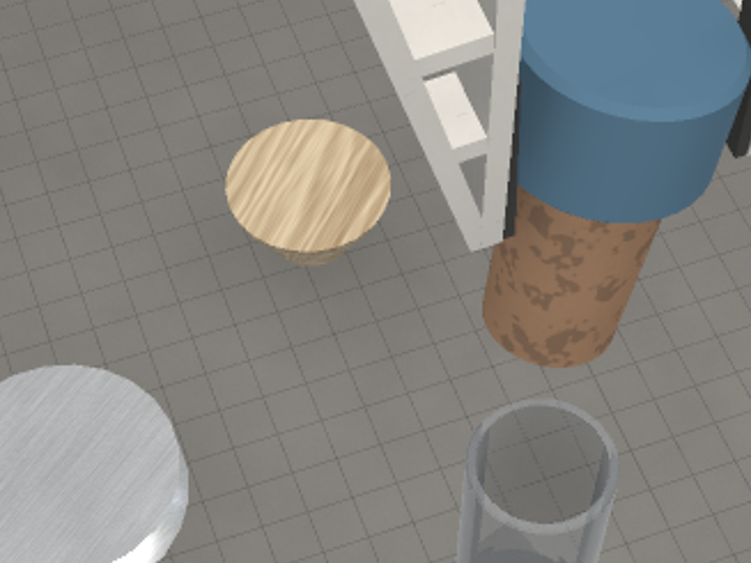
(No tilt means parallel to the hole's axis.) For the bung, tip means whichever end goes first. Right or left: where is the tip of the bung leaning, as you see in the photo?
left
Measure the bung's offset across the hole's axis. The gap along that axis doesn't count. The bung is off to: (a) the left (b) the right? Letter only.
a
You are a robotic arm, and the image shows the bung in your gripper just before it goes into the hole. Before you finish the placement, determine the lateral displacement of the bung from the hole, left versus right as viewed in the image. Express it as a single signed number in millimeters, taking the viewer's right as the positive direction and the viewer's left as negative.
-2.5 mm
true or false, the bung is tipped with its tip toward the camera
true
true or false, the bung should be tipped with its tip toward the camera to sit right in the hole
false
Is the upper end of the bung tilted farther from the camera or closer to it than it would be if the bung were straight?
farther
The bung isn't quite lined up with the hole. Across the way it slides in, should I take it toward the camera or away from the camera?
toward
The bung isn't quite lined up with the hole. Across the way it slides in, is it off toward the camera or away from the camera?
away
